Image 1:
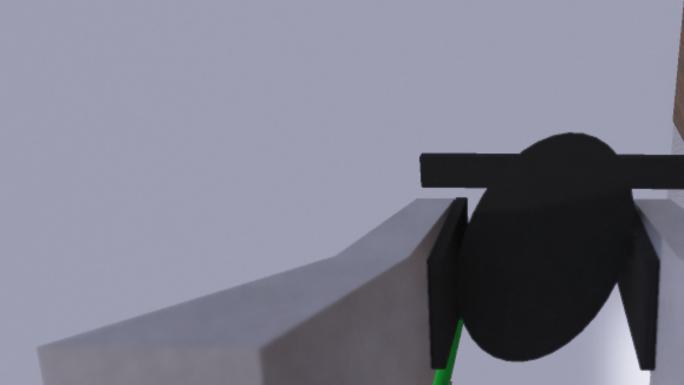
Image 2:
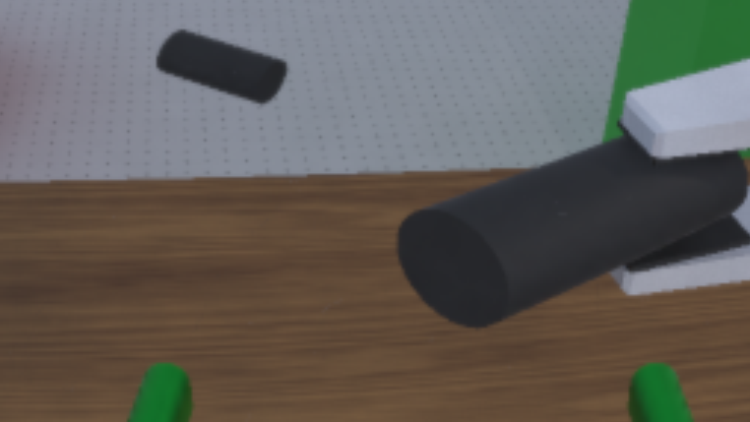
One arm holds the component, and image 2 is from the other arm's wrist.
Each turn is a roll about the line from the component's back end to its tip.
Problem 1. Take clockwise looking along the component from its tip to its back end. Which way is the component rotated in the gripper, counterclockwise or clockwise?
Counterclockwise
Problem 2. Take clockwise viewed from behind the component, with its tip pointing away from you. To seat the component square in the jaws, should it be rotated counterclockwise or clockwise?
Counterclockwise
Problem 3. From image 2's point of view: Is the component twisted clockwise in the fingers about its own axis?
No
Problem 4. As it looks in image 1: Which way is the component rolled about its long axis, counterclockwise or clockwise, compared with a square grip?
Clockwise
